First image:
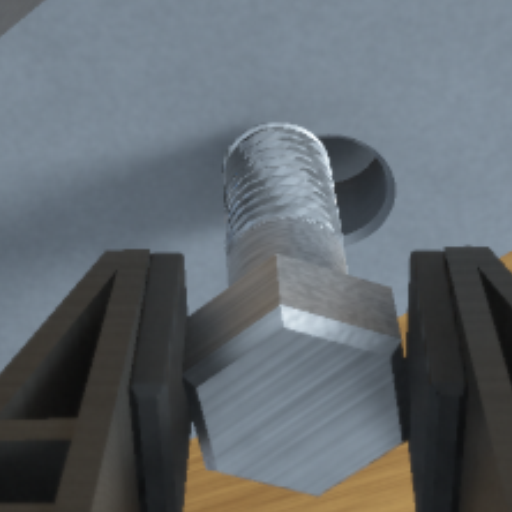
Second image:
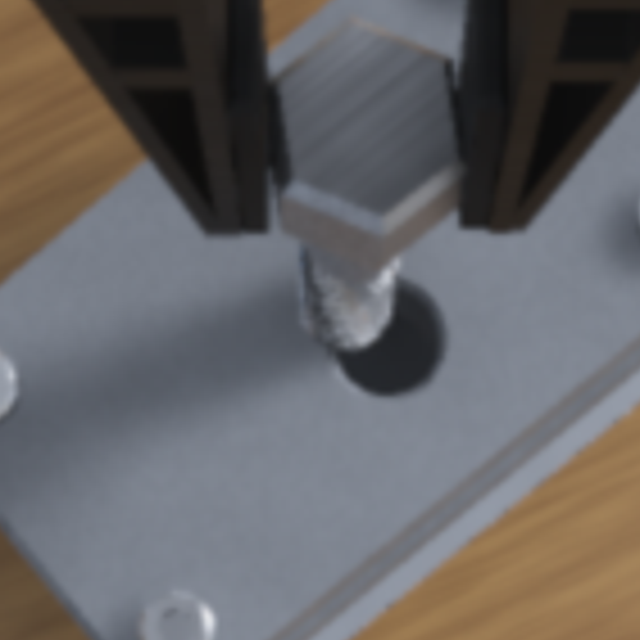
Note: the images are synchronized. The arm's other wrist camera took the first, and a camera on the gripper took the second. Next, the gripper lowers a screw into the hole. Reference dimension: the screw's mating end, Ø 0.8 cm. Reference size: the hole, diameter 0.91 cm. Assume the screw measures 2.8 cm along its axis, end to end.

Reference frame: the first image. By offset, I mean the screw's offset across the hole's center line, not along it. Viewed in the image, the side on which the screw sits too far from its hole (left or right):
Left

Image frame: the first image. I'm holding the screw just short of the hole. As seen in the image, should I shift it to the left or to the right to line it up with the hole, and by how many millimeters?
To the right, 3.6 mm

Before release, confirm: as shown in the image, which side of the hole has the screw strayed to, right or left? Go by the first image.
Left

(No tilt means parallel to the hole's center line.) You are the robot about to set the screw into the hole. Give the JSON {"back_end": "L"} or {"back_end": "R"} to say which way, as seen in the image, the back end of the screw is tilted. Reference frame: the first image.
{"back_end": "R"}

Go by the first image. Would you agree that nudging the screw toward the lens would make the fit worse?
Yes

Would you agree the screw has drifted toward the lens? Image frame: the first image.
Yes

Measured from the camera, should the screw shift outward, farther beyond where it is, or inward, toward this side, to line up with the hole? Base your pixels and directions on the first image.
Outward

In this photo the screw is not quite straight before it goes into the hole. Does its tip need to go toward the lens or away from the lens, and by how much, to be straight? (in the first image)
Toward the lens, 5°

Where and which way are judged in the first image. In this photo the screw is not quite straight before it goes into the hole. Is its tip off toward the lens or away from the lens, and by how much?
Away from the lens, 5°
